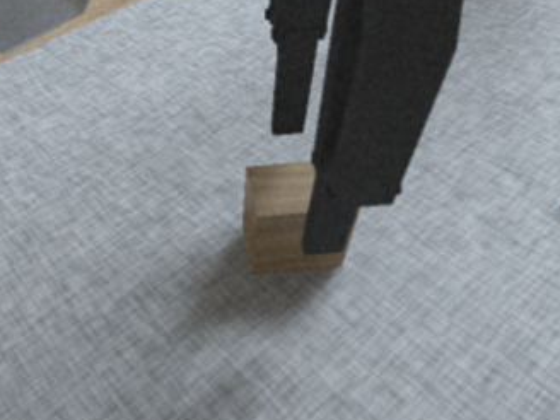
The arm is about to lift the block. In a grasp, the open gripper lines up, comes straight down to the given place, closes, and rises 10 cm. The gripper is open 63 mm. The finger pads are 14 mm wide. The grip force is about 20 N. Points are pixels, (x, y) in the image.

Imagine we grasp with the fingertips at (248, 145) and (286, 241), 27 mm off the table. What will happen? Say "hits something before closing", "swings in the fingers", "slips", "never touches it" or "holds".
holds
